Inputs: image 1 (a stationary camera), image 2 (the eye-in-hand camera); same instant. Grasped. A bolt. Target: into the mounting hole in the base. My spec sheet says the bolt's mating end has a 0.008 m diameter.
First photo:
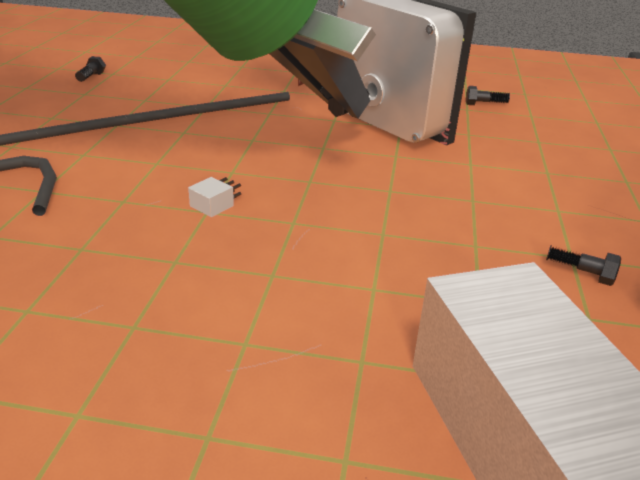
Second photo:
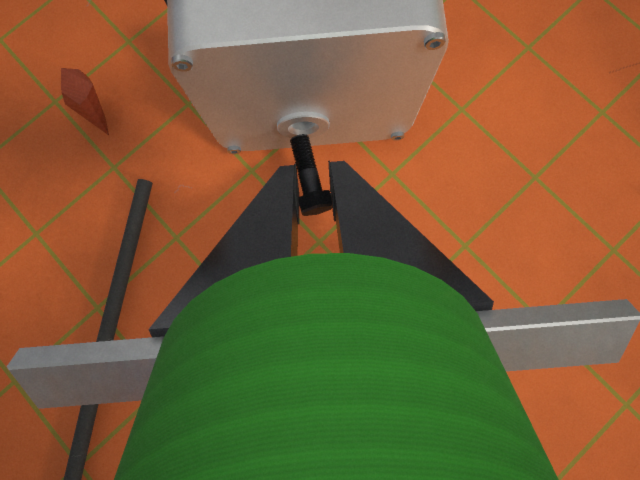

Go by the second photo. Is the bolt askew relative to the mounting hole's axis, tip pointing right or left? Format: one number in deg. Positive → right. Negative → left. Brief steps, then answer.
Tip at (299, 138)
30 mm back along its center line: (317, 210)
If it were straight, that would be at (304, 211)
The difference has a component of 12.6 px right
At about 2.59 px/mm, that's 12.6 / 2.59 = 4.9 mm
Its rear end leans asin(4.9 / 30) = 9° that way, so its tip points left
So: -9
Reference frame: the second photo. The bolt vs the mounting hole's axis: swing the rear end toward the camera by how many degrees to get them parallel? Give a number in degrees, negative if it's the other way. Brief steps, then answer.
Tip at (299, 138)
30 mm back along its center line: (317, 210)
If it were straight, that would be at (304, 211)
The difference has a component of 0.2 px away from the camera
At about 0.61 px/mm, that's 0.2 / 0.61 = 0.3 mm
Its rear end leans asin(0.3 / 30) = 1° that way, so its tip points toward the camera
So: 1
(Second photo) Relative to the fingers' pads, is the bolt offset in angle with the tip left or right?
left
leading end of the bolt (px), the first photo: (364, 93)
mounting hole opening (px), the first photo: (370, 90)
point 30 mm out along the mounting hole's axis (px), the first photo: (336, 100)
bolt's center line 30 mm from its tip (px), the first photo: (335, 106)
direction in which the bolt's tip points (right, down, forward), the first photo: [0.63, -0.42, 0.65]
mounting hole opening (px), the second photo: (303, 128)
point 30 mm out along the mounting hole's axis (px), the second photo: (309, 202)
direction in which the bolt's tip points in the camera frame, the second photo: [-0.24, -0.96, 0.15]
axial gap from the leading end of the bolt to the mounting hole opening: 3.2 mm
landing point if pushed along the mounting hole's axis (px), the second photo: (298, 130)
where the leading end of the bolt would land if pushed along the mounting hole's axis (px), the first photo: (368, 92)
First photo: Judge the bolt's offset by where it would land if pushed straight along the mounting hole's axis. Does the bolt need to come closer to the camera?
Yes.
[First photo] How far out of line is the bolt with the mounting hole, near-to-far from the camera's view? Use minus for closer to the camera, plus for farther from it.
+2.6 mm
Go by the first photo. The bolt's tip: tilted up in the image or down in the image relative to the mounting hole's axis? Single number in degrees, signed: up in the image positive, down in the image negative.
5
